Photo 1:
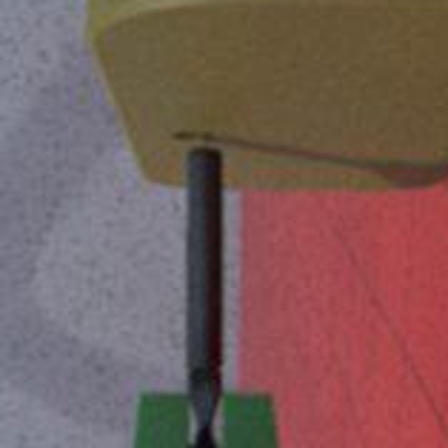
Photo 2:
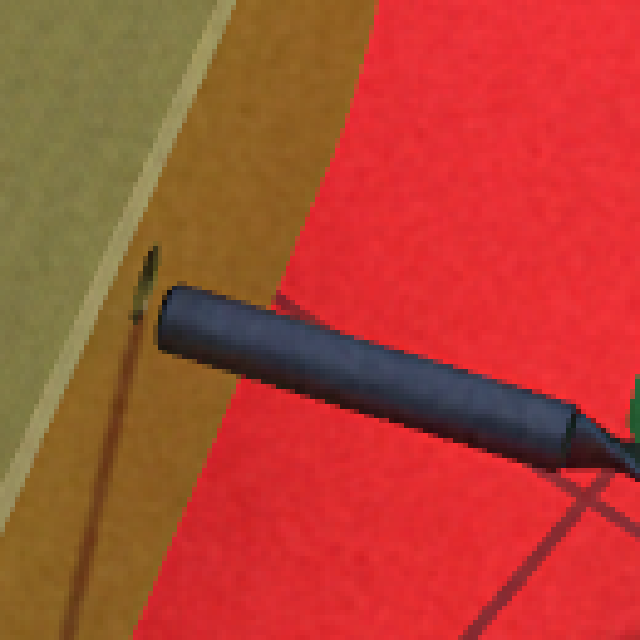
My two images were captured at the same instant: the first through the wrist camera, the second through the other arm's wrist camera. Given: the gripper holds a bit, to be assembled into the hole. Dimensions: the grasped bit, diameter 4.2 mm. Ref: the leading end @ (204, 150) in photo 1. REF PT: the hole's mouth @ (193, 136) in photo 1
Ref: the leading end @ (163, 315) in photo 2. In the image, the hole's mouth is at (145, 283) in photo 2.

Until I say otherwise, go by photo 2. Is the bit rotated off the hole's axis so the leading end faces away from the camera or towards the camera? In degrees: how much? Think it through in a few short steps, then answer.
If it were straight, the bit would be seen about 79° from end-on
It's seen about 79° from end-on
Its back end leans 79 - 79 = 0°
Final answer: 0°
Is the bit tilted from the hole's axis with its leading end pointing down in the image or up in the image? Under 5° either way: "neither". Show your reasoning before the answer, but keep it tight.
Leading end at (163, 315)
20 mm back along its center line: (490, 415)
If it were straight, that would be at (490, 414)
The difference has a component of 1.0 px down in the image
At about 17.53 px/mm, that's 1.0 / 17.53 = 0.1 mm
Its back end leans asin(0.1 / 20) = 0° that way
Final answer: neither
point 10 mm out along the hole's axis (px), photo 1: (192, 224)
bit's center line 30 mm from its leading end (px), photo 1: (204, 415)
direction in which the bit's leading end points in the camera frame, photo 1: [0.00, -1.00, -0.04]
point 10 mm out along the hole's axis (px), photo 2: (308, 333)
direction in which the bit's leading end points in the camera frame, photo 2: [-0.95, -0.31, 0.11]
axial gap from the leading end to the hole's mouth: 1.4 mm
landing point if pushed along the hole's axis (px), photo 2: (141, 308)
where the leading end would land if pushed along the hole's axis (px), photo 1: (204, 137)
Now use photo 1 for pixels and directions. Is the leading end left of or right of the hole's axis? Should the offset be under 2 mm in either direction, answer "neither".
neither
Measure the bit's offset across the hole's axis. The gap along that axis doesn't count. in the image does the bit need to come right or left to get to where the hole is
left
